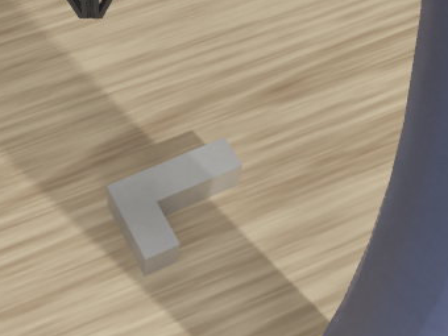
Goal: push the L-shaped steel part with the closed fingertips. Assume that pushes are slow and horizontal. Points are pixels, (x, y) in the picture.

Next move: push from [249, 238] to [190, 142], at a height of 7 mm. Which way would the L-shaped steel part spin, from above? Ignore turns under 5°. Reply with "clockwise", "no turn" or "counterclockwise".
counterclockwise

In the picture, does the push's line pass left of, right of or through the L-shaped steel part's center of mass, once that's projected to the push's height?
Right of it

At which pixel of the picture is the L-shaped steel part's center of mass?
[167, 200]

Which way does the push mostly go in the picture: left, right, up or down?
up
